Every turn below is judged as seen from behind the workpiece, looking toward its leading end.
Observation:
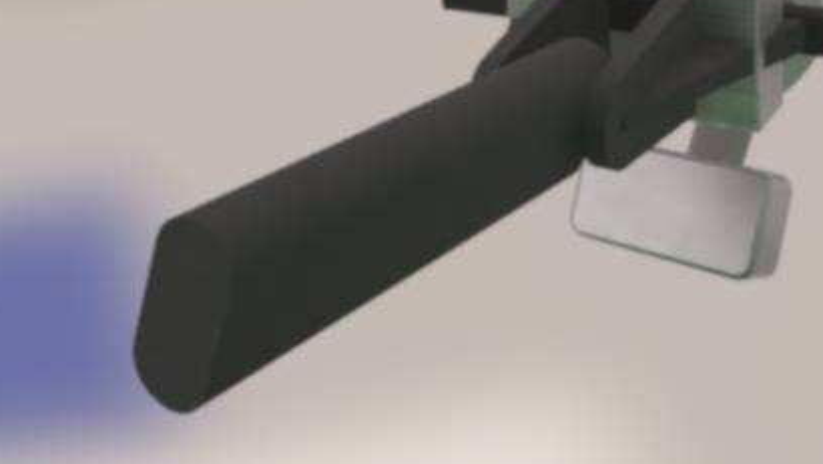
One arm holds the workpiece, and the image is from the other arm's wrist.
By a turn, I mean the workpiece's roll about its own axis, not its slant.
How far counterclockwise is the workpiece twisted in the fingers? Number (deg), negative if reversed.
16
